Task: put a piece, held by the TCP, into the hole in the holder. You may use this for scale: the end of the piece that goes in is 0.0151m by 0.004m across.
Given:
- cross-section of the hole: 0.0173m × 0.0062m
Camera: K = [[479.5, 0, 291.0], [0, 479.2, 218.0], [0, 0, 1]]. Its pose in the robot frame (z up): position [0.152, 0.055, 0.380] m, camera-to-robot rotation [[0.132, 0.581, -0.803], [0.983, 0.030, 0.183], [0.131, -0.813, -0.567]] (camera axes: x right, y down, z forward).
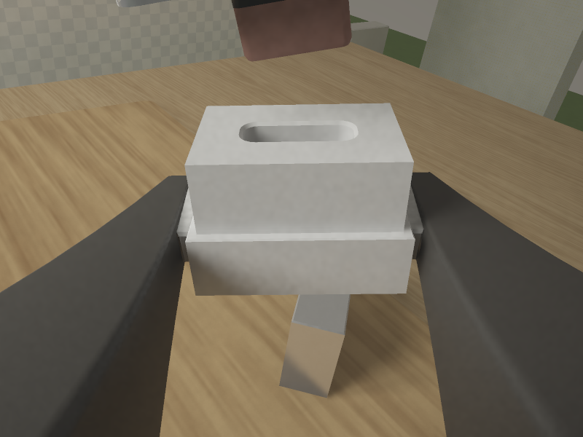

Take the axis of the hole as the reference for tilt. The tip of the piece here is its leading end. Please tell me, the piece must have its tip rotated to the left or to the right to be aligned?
To the left.
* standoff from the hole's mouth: 12 mm
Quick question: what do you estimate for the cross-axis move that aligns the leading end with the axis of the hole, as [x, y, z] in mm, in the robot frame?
[0.7, -0.2, 0.0]
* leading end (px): [298, 49]
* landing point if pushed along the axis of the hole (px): [299, 128]
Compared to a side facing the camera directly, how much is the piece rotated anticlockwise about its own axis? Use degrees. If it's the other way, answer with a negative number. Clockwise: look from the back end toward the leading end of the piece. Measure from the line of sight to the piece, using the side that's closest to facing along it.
-2
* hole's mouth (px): [298, 130]
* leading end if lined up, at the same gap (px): [297, 50]
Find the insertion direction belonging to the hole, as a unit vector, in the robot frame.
[0.00, 0.15, -0.99]
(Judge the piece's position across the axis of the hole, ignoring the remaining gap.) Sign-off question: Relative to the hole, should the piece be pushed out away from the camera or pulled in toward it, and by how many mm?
In toward the camera, 1 mm
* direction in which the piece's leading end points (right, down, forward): [0.16, 0.76, 0.63]
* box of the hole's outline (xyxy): [240, 121, 356, 140]
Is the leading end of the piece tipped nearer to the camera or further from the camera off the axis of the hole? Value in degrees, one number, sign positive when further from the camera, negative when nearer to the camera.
4
